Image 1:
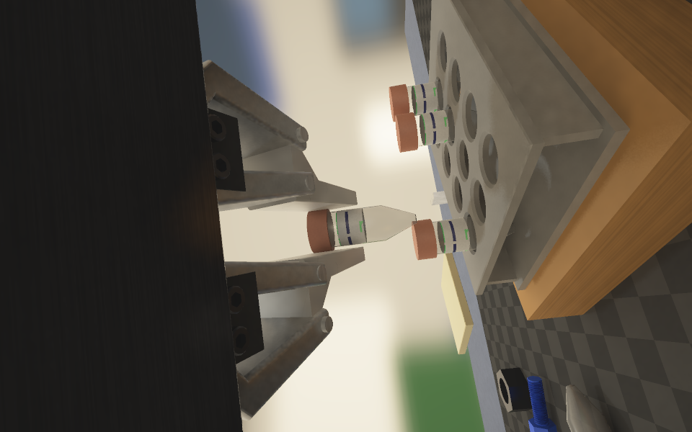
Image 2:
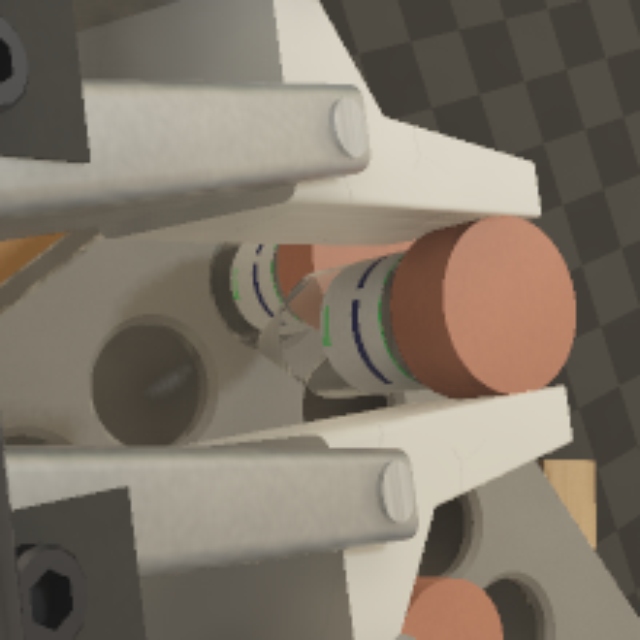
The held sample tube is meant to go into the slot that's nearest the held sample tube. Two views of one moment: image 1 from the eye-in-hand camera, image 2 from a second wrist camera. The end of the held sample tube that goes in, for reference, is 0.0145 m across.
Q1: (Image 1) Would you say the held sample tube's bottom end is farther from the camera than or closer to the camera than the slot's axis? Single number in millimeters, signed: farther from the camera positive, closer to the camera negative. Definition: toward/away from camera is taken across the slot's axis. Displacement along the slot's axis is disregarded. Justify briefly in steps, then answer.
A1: Image 1: leading end at (416, 218), slot at (477, 201)
Image 2: leading end at (270, 343), slot at (155, 386)
Let g be the gap along the axis, d the offset away from image 1's camera, and s the offset downward in image 1
s ≈ 3.1 mm
In image 1 it looks 23.4 mm out along the axis: 0.96 g + 0.27 d = 23.4
In image 2 it looks 13.8 mm out along the axis: 0.47 g + 0.88 d + 0.06 s = 13.8
Solving: g = 23.6 mm, d = 2.9 mm
Answer: 2.9
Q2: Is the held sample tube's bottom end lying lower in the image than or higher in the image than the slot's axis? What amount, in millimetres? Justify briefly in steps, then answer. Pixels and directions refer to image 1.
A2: Leading end at (416, 218), slot at (477, 201)
Gap along the axis ≈ 23.5 mm
Pushed straight in, it lands at (476, 210)
Its miss has a component of 8.0 px down in the image
Scale that way ≈ 2.58 px/mm
Offset = 8.0 / 2.58 = 3.1 mm
Answer: lower, 3.1 mm
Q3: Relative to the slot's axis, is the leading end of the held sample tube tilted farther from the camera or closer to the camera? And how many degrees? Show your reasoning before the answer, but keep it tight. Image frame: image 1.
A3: If it were straight, the held sample tube would be seen about 84° from end-on
It's seen about 84° from end-on
Its tail end leans 84 - 84 = 0°
Answer: 0°
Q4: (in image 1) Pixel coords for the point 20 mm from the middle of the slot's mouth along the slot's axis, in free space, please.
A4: (424, 209)
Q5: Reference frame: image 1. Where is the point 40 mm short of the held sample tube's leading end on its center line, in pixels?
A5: (317, 231)
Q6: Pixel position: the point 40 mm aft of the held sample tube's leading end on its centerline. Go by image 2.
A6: (495, 307)
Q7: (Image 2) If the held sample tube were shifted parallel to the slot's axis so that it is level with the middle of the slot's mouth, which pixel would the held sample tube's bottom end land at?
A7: (173, 360)
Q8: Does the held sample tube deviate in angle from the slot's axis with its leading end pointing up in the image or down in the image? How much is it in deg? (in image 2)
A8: 0°
